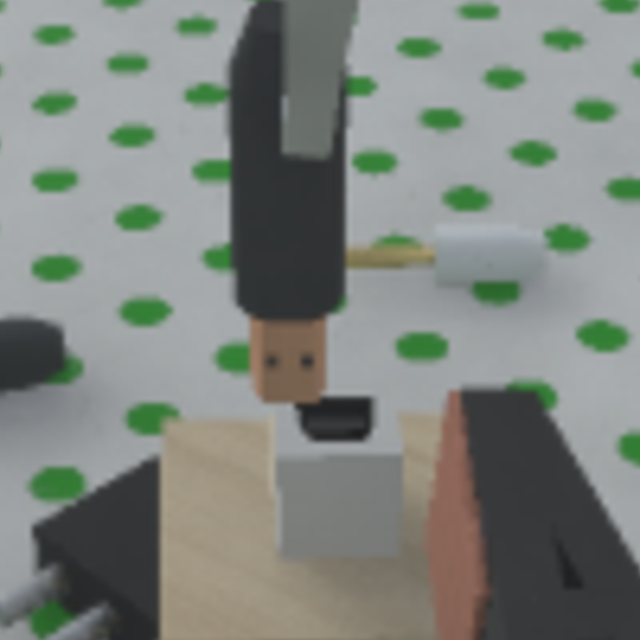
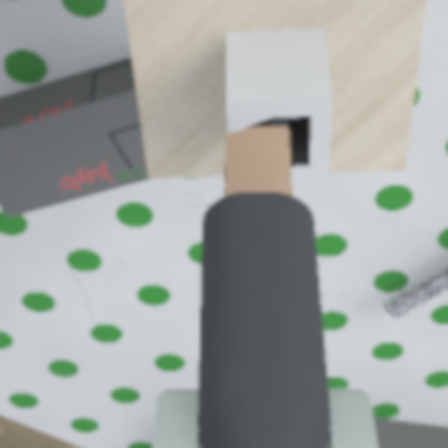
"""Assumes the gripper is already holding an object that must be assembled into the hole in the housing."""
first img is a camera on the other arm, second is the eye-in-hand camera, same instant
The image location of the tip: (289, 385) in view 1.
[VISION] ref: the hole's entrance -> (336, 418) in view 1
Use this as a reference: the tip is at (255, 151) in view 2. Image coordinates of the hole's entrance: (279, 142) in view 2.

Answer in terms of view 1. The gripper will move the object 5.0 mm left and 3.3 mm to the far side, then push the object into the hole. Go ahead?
No. That move goes the wrong way. Twist the object 2.4° counterclockwise, as seen from its tail end. Shift the object 5.0 mm right and 3.3 mm to the far side. Then slide it straight in.
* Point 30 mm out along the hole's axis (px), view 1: (338, 182)
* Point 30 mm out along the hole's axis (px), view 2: (290, 334)
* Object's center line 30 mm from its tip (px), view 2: (262, 362)
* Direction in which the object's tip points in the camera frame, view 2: [0.01, -0.73, 0.69]
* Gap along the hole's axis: 7.0 mm
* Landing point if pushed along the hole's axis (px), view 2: (254, 112)
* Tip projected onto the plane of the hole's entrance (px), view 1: (289, 437)
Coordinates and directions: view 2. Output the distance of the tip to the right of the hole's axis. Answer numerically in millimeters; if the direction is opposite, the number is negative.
-2.9
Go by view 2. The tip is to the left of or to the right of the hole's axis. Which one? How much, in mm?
Left, 2.9 mm
